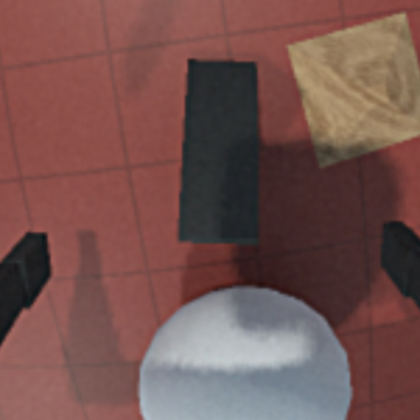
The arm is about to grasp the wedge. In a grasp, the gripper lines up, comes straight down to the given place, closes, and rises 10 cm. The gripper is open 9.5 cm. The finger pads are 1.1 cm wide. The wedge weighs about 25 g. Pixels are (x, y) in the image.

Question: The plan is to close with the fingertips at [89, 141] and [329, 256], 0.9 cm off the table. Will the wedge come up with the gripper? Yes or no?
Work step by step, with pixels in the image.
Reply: Way in: clear.
The fingers overlap it by 3.1 cm from their tips.
Width at the pads: 2.7 cm
Once gripped, the pads press on it about 10° from head-on.
Weight: about 25 g
Center of mass: [219, 162], 1.6 cm horizontally from the middle of where it's gripped
The pads can hold that.
Answer: Yes
